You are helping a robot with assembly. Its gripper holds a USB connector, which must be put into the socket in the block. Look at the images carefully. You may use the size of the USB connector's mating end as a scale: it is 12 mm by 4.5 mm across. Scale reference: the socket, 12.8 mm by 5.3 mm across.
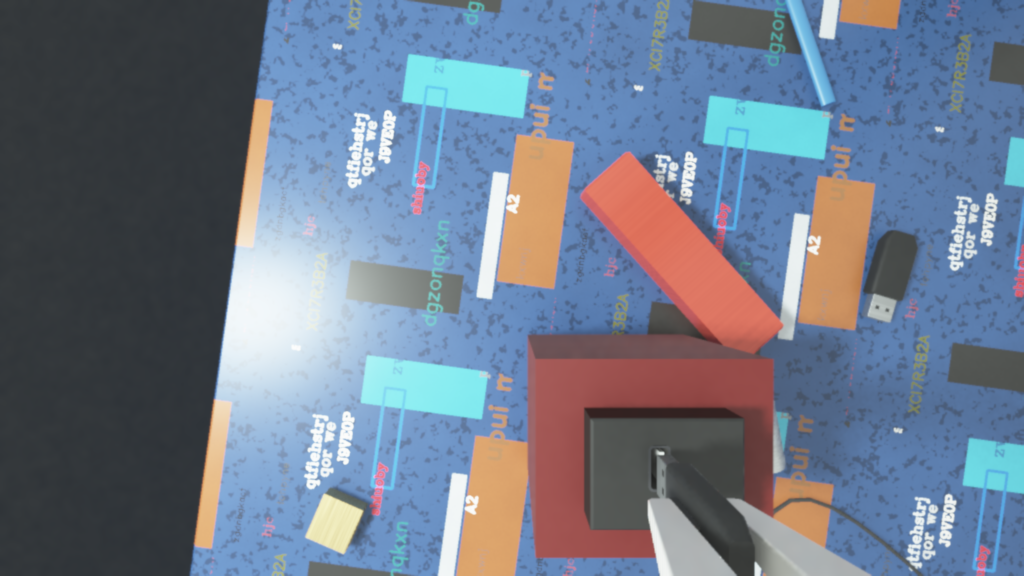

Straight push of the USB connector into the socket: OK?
Yes. It's lined up and straight, so guide it straight in.
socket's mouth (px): (659, 468)
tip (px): (664, 474)
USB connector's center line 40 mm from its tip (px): (727, 552)
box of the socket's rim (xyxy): [651, 448, 668, 489]
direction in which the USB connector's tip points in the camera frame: [0.00, 0.00, 1.00]
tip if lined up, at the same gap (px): (664, 474)
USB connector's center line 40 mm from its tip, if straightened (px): (727, 552)
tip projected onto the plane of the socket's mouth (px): (659, 468)
